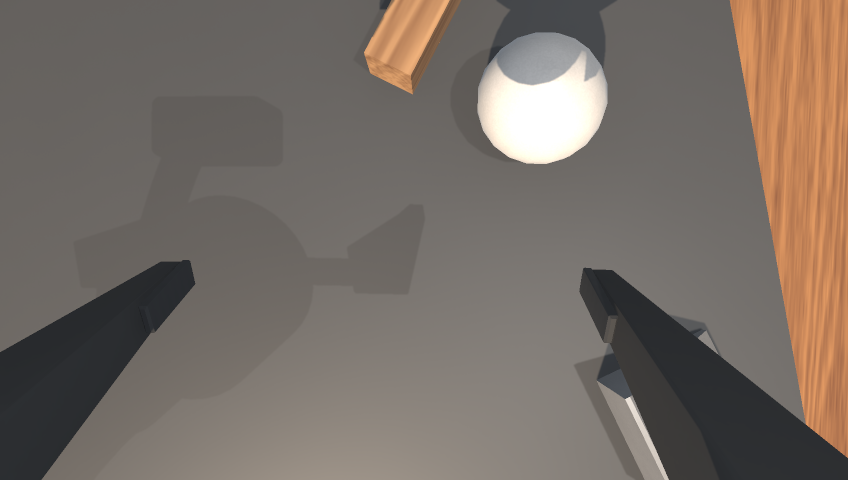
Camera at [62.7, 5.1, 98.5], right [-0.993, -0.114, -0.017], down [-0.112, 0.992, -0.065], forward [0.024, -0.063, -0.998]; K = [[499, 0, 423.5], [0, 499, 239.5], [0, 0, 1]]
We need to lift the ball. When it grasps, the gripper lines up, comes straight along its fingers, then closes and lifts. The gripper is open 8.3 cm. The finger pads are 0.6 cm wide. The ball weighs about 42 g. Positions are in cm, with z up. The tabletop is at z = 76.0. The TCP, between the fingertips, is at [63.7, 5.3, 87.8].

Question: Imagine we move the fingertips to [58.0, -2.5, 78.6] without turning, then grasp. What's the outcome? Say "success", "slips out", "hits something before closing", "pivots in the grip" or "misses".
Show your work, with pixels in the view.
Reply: Open fingertips: [465, 97] and [671, 100]
Their height above the table: 2.6 cm
Way in: clear.
The fingers overlap it by 2.5 cm from their tips.
Width at the pads: 5.0 cm
Once gripped, the pads press on it head-on.
Weight: about 42 g
Center of mass: [540, 100]
The pads can hold that.
Answer: success

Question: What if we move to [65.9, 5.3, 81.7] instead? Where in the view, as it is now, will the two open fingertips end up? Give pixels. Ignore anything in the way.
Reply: [213, 264] and [459, 269]

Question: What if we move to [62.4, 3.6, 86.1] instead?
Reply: [285, 209] and [619, 215]

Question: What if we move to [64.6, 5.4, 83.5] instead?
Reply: [230, 272] and [506, 278]

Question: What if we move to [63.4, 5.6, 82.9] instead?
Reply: [275, 280] and [541, 286]
